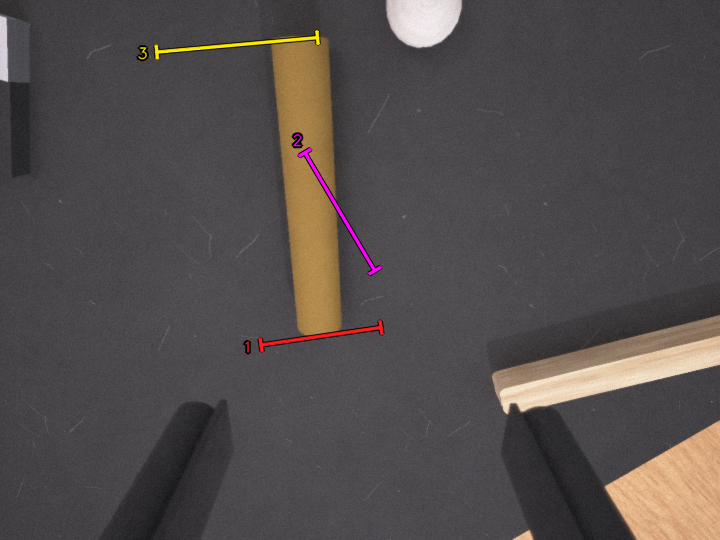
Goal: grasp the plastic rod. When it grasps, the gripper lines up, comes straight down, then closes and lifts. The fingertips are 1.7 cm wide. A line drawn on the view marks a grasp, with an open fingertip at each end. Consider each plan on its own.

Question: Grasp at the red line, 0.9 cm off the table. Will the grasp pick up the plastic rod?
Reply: No.

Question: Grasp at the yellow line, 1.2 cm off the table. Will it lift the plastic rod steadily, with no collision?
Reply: No.
